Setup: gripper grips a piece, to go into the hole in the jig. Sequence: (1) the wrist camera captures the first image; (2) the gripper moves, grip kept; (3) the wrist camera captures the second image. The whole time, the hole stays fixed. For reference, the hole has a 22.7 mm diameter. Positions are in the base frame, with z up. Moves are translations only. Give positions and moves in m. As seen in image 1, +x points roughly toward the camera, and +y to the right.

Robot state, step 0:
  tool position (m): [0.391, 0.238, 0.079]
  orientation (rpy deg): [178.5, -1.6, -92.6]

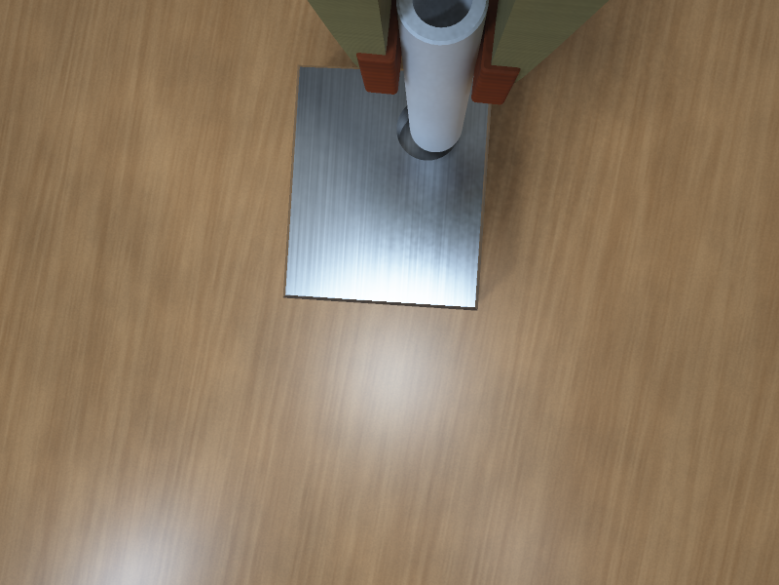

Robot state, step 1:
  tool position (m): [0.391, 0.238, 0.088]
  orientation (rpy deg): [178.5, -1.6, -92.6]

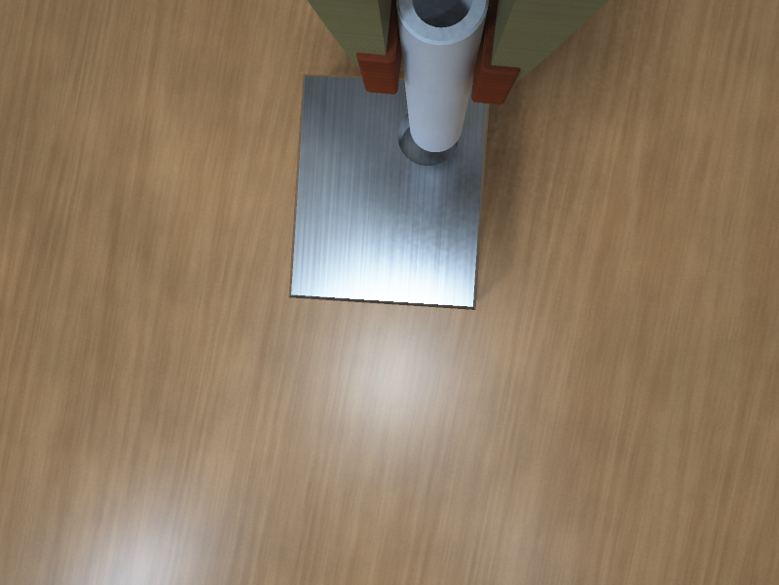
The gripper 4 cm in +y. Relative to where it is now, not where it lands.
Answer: [0.000, 0.040, 0.000]
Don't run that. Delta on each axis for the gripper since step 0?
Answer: [0.000, 0.000, 0.009]
